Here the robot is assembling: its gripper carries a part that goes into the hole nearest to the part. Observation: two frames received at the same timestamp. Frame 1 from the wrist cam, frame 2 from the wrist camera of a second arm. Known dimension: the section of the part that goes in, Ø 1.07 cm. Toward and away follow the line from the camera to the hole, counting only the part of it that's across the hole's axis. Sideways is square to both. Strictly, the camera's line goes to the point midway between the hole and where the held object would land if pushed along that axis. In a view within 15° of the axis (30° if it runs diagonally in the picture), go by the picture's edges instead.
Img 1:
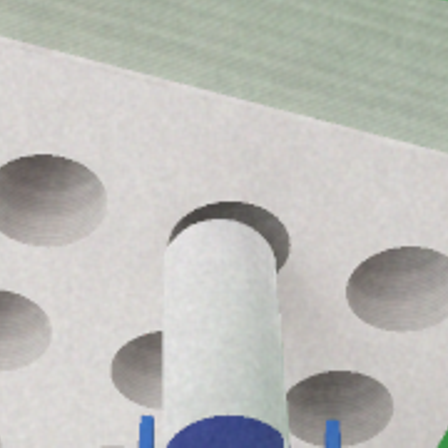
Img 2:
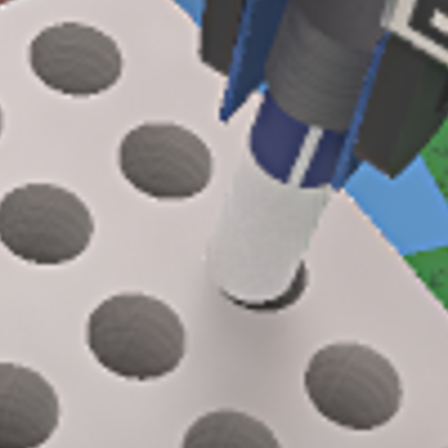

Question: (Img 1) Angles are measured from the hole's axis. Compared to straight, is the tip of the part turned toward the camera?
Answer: No
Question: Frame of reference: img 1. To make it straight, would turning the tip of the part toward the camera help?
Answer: Yes
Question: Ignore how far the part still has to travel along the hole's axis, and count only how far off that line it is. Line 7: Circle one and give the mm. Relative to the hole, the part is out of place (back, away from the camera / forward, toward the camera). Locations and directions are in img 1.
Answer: Back, away from the camera, 1.0 mm
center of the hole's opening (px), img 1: [229, 246]
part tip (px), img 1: [218, 257]
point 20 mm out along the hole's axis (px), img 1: [235, 418]
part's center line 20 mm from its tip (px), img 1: [225, 422]
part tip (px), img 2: [247, 268]
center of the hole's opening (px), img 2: [258, 269]
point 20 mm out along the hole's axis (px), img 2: [293, 176]
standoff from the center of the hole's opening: 0.4 mm
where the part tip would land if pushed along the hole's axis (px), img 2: [246, 270]
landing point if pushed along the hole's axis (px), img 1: [218, 254]
